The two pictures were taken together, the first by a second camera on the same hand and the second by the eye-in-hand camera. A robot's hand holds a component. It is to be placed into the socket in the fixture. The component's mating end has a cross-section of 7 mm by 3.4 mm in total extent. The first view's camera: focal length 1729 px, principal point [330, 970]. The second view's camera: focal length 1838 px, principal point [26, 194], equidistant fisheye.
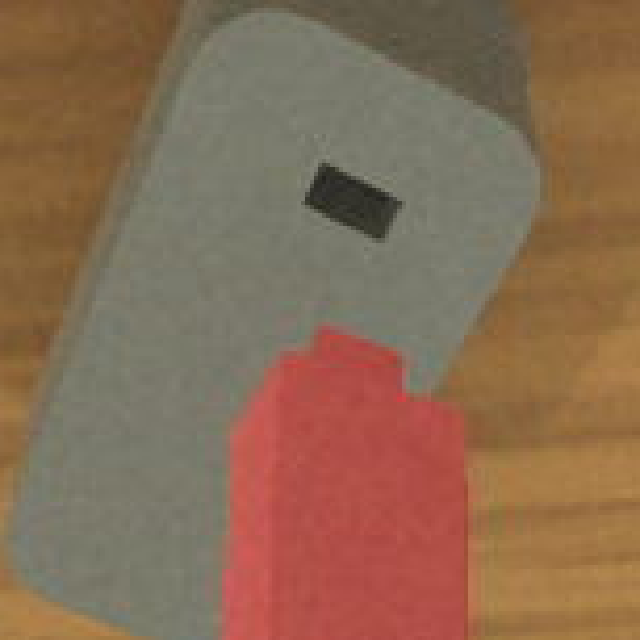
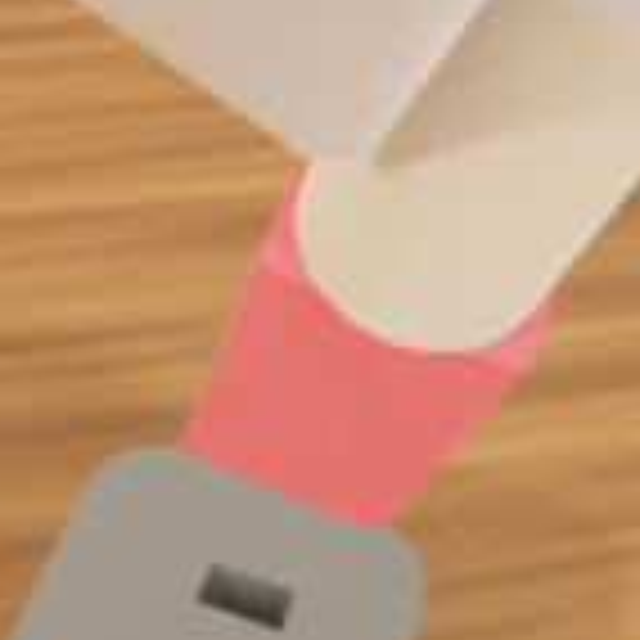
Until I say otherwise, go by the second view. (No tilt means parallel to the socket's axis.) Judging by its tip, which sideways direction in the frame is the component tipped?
Left
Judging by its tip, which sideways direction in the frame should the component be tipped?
Right
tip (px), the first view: [350, 352]
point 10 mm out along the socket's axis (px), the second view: [261, 539]
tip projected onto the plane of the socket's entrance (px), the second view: [247, 596]
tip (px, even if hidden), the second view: [287, 455]
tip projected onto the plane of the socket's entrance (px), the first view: [354, 203]
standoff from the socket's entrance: 23 mm
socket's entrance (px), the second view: [245, 596]
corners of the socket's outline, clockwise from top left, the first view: [322, 161], [404, 201], [382, 243], [301, 204]
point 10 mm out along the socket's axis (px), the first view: [351, 264]
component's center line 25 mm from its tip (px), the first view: [343, 626]
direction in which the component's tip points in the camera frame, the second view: [-0.04, 0.40, 0.92]
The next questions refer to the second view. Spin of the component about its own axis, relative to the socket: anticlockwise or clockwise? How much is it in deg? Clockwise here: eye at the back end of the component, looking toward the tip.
0°
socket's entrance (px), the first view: [352, 203]
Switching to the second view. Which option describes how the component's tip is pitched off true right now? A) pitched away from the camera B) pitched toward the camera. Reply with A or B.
A
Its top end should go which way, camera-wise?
Away from the camera.
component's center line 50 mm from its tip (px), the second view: [456, 181]
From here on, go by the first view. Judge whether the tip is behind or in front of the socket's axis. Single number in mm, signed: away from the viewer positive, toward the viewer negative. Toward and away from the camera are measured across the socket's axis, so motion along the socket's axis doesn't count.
0
